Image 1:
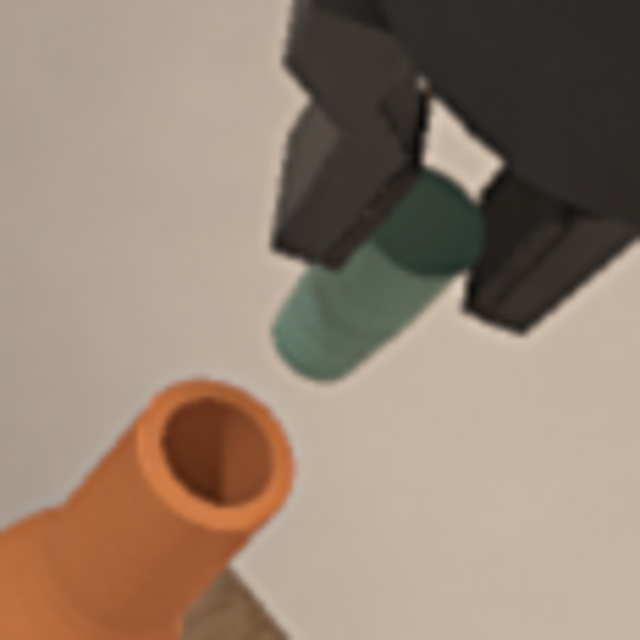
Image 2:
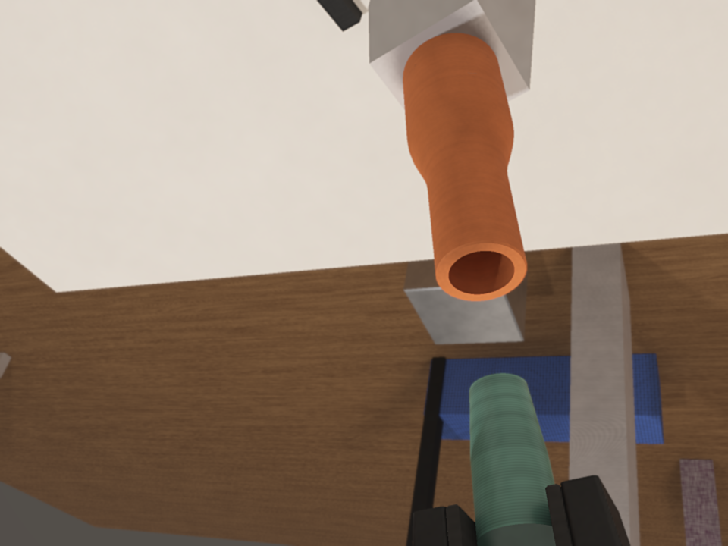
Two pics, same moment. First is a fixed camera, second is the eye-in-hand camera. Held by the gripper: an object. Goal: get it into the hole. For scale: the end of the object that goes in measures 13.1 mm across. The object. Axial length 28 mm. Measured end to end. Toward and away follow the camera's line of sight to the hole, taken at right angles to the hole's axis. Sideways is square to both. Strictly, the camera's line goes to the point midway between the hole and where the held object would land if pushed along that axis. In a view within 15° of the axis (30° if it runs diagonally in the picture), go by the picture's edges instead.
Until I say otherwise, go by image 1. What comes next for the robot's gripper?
It's lined up and straight, so guide it straight in.
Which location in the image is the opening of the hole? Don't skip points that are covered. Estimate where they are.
(217, 452)
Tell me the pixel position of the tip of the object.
(316, 340)
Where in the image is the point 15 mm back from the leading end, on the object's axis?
(373, 276)
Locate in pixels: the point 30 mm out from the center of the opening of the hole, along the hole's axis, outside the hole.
(325, 332)
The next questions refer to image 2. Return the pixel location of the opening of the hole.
(481, 273)
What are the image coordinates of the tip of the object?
(498, 389)
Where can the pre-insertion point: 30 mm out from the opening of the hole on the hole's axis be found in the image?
(500, 397)
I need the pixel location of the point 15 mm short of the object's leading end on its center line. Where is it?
(510, 465)
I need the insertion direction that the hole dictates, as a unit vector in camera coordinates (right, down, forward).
[0.00, -0.75, 0.67]
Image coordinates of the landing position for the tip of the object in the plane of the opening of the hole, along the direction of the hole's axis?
(480, 274)
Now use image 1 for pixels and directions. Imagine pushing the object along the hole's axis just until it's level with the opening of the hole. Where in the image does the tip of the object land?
(215, 452)
